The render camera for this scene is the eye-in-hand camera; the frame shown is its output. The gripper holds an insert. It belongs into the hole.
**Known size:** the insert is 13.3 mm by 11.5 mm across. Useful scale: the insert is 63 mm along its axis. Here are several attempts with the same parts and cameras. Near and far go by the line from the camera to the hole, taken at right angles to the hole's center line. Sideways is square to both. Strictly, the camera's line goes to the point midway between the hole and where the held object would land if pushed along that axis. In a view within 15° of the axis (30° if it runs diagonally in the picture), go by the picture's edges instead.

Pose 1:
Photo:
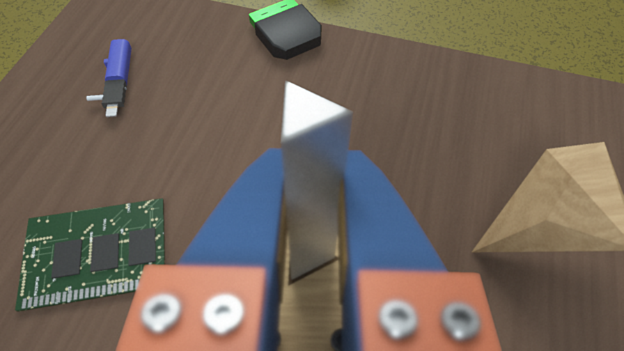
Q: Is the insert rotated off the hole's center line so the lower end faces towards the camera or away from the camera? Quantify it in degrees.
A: 0°
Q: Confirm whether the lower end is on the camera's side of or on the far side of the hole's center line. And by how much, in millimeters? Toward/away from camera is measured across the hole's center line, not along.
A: 0 mm
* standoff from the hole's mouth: 0 mm

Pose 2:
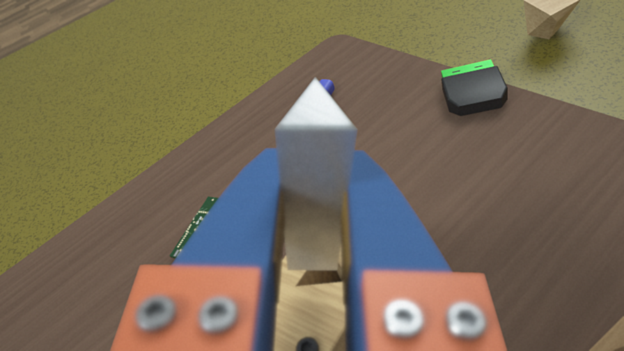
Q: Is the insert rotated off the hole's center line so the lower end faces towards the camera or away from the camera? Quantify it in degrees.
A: 18° away
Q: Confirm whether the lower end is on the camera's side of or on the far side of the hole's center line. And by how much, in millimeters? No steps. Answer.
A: 2 mm to the camera's side
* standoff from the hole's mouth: 9 mm

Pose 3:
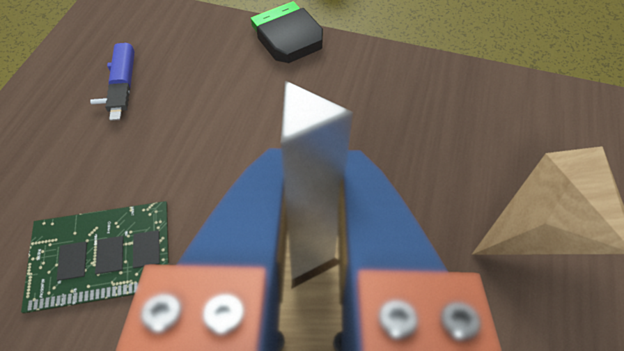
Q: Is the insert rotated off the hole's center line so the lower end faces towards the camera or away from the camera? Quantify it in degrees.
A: 0°
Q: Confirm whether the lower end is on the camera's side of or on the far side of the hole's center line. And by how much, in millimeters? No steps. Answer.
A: 0 mm
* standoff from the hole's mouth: 3 mm

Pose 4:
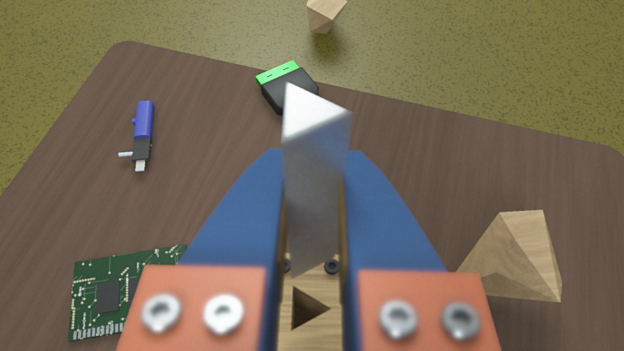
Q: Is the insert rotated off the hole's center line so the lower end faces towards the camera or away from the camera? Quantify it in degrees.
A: 0°
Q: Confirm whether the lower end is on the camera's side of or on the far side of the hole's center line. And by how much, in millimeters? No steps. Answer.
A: 0 mm
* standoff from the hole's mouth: 47 mm
